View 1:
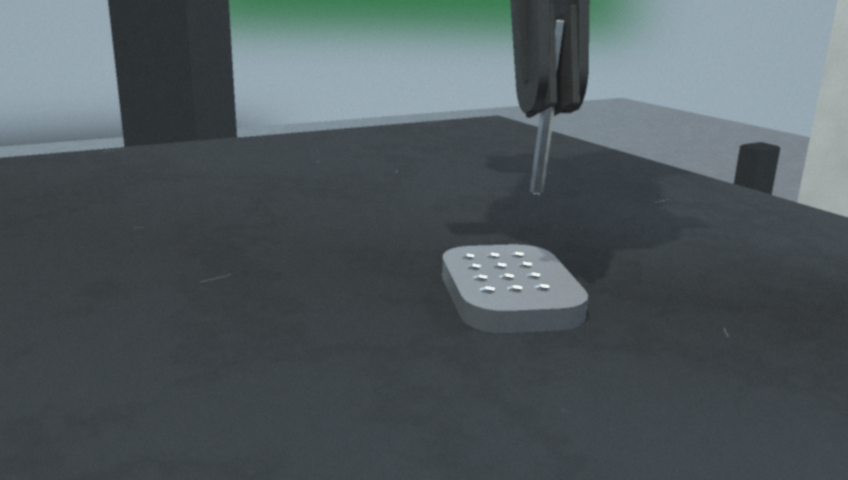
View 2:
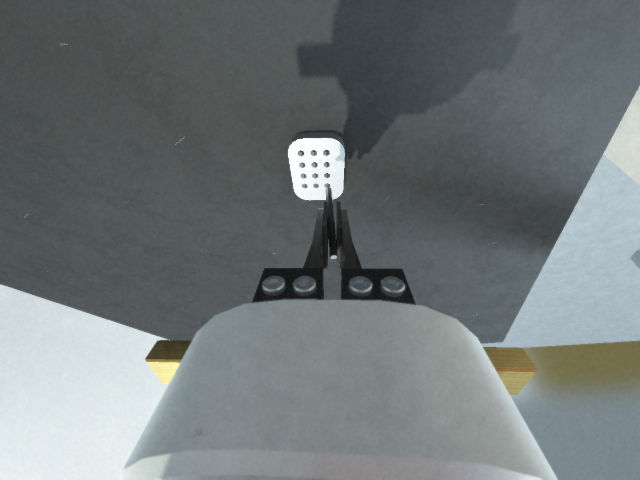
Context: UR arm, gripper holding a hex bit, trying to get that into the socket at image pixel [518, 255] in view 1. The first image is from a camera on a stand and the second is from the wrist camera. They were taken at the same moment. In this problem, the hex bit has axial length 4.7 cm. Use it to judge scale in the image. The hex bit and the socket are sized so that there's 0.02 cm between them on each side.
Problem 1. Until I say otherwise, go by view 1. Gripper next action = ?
Swing the hex bit's rear end 3 degrees to the left, pivoting on its tip. Roll it 16 degrees clockwise, as seen from its rear end. Move the hex bit 3.9 mm to the left and 8.1 mm further from the camera. Then push it straight in.
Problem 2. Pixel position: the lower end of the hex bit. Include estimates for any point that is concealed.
[536, 192]
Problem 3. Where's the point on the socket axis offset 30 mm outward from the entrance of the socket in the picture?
[525, 158]
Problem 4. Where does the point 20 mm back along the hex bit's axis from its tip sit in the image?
[545, 122]
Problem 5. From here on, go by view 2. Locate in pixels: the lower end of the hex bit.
[328, 189]
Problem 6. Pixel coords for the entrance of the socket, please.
[326, 152]
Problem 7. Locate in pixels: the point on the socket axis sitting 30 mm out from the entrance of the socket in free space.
[325, 185]
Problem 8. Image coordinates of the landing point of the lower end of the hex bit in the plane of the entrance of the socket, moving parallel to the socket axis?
[328, 165]
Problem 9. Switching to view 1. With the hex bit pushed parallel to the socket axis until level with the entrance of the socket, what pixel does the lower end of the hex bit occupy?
[530, 266]
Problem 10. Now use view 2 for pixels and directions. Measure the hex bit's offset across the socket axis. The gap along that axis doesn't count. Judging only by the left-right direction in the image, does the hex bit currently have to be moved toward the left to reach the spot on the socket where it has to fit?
Yes
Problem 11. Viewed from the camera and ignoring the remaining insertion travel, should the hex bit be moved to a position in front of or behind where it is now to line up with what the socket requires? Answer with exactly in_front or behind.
in_front
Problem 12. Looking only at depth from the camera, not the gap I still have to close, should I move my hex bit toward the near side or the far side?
Toward the near side.
